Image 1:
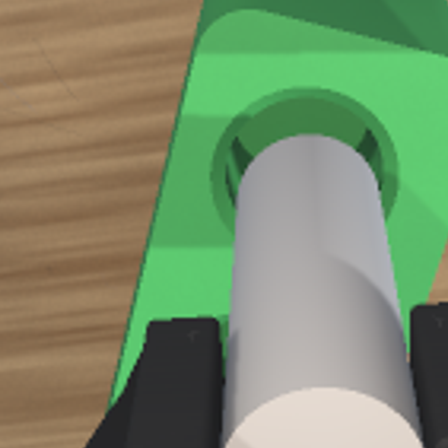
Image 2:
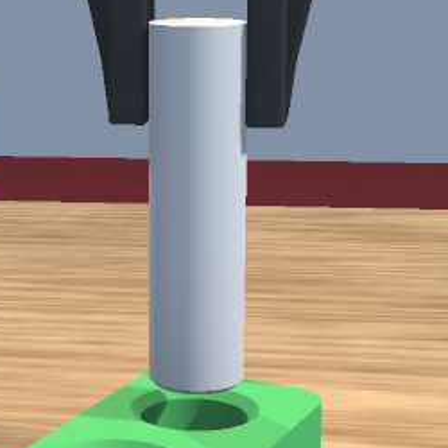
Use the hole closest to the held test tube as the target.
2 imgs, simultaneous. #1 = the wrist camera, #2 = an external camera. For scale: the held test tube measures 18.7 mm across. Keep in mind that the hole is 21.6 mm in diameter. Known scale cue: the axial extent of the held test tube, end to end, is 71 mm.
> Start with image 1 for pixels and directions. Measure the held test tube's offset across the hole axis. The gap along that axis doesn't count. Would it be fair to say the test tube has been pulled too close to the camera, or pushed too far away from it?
pushed

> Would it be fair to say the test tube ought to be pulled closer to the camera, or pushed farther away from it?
pulled

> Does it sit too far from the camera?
Yes.
